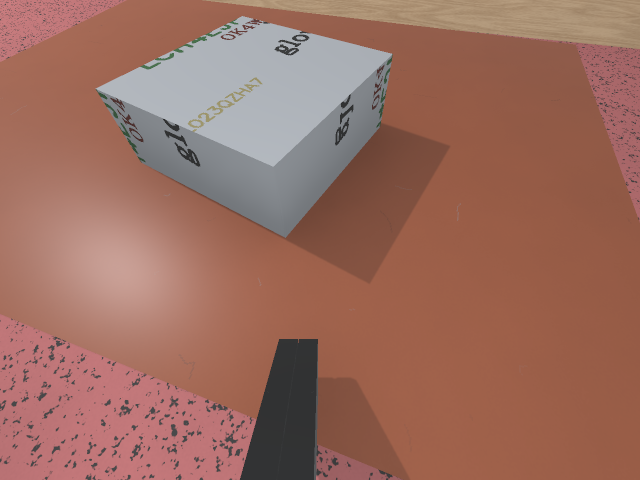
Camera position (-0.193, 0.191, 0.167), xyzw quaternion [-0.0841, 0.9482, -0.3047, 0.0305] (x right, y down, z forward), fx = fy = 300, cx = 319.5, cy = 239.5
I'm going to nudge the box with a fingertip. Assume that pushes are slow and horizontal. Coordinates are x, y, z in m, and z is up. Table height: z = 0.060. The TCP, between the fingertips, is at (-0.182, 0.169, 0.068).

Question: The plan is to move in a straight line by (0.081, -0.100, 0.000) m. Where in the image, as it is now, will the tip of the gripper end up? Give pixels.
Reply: (192, 142)

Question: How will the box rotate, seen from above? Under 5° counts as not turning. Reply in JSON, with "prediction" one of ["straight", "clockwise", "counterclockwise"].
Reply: {"prediction": "clockwise"}
